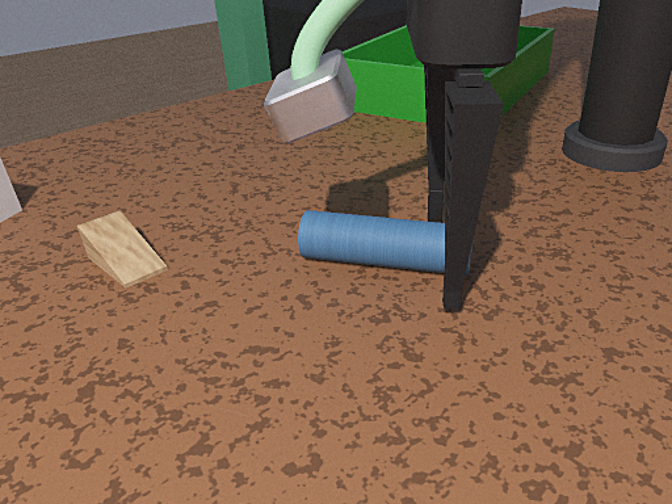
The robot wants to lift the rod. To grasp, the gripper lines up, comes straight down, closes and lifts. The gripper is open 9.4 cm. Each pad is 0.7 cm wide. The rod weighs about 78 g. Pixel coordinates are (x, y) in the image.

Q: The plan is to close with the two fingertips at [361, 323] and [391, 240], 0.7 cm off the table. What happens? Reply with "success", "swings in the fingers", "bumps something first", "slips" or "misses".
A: success
